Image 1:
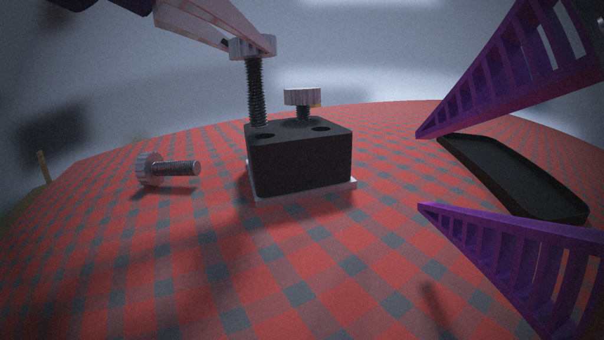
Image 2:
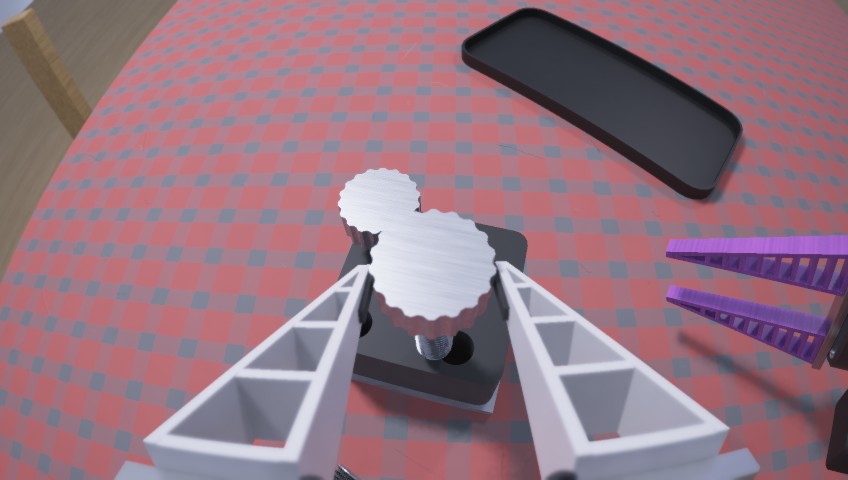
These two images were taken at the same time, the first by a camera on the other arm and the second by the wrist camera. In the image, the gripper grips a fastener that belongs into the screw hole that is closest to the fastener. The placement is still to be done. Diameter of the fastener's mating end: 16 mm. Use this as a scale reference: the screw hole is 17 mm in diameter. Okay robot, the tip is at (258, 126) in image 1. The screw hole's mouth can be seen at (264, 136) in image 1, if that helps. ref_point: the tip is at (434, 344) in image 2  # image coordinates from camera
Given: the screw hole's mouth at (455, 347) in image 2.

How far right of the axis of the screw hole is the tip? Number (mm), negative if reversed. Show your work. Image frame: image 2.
Tip at (434, 344), screw hole at (455, 347)
Gap along the axis ≈ 6.4 mm
Pushed straight in, it lands at (434, 348)
Its miss has a component of 21.1 px left
Scale that way ≈ 2.2 px/mm
Offset = 21.1 / 2.2 = 9.6 mm
Answer: -9.6
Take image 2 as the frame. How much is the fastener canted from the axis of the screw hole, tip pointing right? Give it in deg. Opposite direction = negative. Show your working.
Tip at (434, 344)
50 mm back along its center line: (433, 295)
If it were straight, that would be at (433, 295)
The difference has a component of 0.0 px left
At about 2.9 px/mm, that's 0.0 / 2.9 = 0.0 mm
Its rear end leans asin(0.0 / 50) = 0° that way
Answer: 0
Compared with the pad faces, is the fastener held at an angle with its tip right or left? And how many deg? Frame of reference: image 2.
0°
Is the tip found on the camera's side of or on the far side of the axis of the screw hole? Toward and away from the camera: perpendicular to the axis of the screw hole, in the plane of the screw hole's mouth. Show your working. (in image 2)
Image 2: tip at (434, 344), screw hole at (455, 347)
Image 1: tip at (258, 126), screw hole at (264, 136)
Let g be the gap along the axis, d the offset away from image 2's camera, and s the offset to the right in image 2
s ≈ -9.6 mm
In image 2 it looks 0.5 mm out along the axis: 0.33 g + 0.94 d + 0.06 s = 0.5
In image 1 it looks 8.4 mm out along the axis: 0.97 g + 0.08 d - 0.24 s = 8.4
Solving: g = 6.4 mm, d = -1.1 mm
Answer: camera's side
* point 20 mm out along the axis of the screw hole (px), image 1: (262, 111)
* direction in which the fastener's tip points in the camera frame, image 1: [0.04, 0.91, 0.41]
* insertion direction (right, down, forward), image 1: [0.04, 0.91, 0.41]
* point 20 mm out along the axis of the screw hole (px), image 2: (457, 331)
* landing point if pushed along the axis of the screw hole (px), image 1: (259, 133)
